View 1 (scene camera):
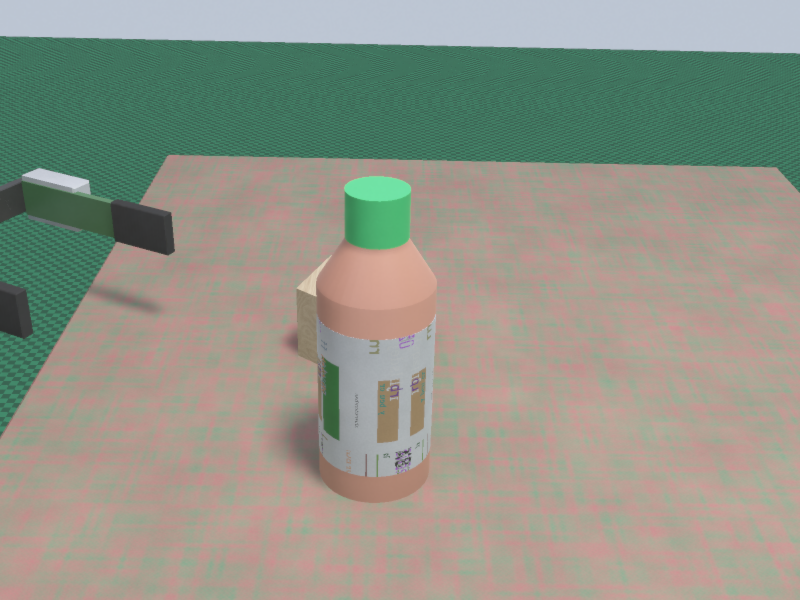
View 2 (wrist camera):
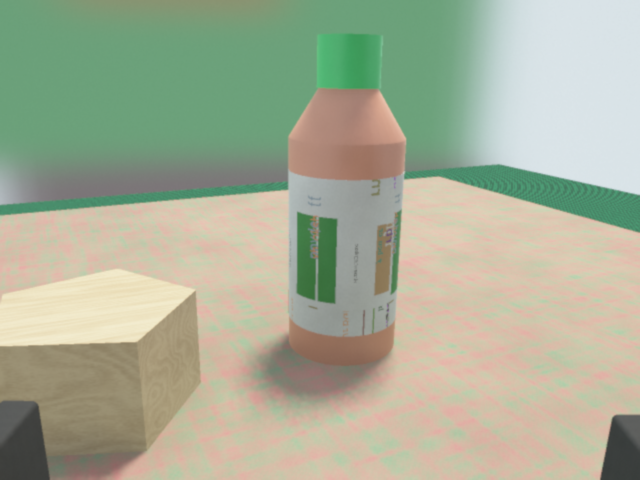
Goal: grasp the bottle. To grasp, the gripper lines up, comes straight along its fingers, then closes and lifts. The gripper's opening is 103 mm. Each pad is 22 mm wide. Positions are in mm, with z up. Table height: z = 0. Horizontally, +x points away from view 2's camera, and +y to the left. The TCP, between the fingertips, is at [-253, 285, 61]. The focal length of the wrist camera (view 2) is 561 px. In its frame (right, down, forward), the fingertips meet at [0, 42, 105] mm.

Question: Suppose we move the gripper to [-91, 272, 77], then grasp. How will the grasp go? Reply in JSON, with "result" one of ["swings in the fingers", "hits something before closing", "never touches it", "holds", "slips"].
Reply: {"result": "holds"}

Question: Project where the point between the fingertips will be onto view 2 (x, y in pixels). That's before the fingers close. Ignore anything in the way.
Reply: [352, 193]

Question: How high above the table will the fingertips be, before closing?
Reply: 77 mm

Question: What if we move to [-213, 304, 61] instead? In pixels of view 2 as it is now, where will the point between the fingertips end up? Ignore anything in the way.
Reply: [248, 359]

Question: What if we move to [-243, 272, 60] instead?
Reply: [389, 435]
